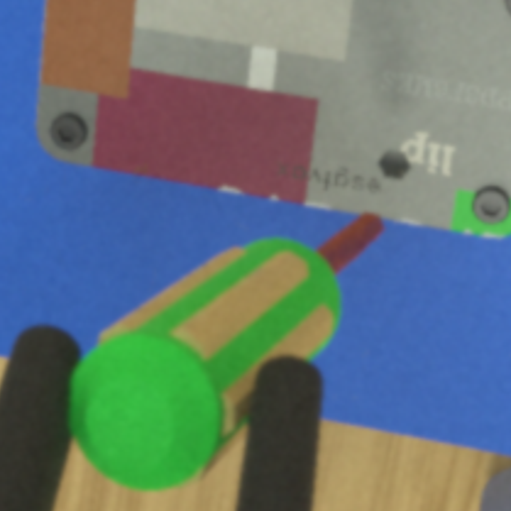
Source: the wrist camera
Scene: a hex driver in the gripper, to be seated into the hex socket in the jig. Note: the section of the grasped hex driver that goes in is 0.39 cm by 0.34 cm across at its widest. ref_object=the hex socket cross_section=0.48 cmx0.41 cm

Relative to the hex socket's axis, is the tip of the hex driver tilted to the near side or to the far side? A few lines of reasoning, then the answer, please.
Tip at [370, 225]
50 mm back along its center line: [263, 313]
If it were straight, that would be at [308, 398]
The difference has a component of 59.1 px to the near side
At about 8.37 px/mm, that's 59.1 / 8.37 = 7.1 mm
Its rear end leans asin(7.1 / 50) = 8° that way, so its tip points to the far side
Answer: Far side
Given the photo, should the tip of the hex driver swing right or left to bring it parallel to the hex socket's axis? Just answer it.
Left
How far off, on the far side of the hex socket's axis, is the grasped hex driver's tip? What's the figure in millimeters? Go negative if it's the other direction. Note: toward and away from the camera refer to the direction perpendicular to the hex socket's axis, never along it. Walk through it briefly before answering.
Tip at [370, 225], hex socket at [394, 164]
Gap along the axis ≈ 26.4 mm
Pushed straight in, it lands at [395, 157]
Its miss has a component of 7.3 px to the near side
Scale that way ≈ 6.46 px/mm
Offset = 7.3 / 6.46 = 1.1 mm
Answer: -1.1
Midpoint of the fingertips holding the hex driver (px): [167, 387]
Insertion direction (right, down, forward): [0.20, -0.32, 0.93]
